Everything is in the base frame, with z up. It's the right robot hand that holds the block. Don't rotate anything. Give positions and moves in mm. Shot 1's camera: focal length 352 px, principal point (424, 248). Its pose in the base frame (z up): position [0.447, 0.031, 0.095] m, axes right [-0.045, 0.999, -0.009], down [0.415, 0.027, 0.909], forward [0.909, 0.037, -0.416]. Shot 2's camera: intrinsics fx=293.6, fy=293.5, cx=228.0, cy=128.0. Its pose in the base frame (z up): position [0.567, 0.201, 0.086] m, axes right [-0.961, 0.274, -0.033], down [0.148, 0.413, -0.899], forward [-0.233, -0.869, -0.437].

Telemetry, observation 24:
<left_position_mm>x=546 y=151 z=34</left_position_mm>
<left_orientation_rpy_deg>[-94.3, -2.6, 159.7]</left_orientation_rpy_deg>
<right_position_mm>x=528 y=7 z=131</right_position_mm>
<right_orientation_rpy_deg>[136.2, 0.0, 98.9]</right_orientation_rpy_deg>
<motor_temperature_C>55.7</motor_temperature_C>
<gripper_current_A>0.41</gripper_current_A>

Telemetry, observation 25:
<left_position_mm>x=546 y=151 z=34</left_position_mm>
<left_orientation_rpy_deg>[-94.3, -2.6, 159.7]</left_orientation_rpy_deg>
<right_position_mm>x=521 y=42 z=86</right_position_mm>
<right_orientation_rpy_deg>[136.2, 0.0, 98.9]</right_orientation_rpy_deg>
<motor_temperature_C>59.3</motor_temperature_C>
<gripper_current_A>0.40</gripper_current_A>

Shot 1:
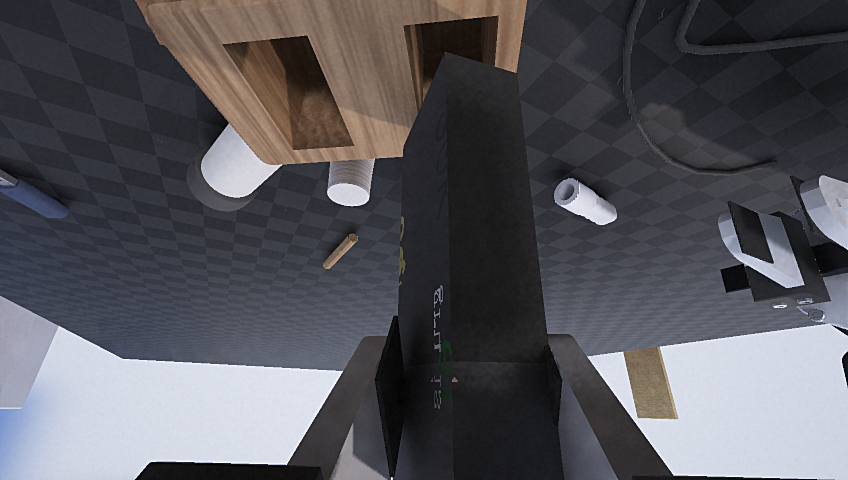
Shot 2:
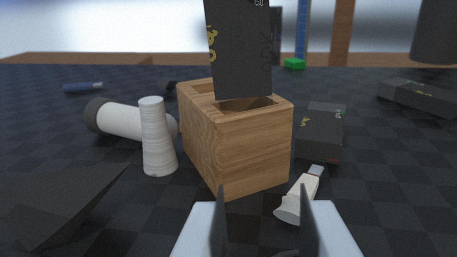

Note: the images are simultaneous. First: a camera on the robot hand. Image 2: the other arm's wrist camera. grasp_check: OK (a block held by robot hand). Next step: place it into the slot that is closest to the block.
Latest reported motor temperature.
59.3 C
